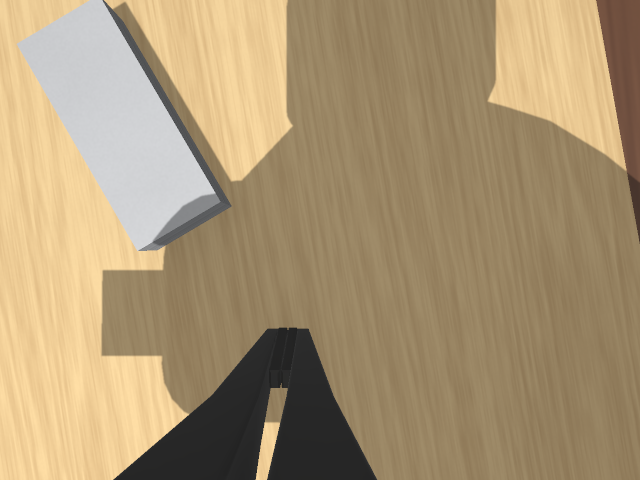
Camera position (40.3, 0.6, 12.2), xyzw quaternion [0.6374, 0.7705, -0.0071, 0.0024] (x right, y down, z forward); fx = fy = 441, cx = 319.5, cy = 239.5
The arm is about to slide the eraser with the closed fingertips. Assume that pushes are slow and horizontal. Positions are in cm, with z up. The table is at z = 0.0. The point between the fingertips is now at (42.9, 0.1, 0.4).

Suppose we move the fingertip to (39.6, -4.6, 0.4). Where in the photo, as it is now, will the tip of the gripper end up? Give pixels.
(139, 182)

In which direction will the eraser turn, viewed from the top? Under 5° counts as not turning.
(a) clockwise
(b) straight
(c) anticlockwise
a

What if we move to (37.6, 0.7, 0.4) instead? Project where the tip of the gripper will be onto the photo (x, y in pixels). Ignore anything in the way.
(347, 145)

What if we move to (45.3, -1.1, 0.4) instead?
(225, 413)
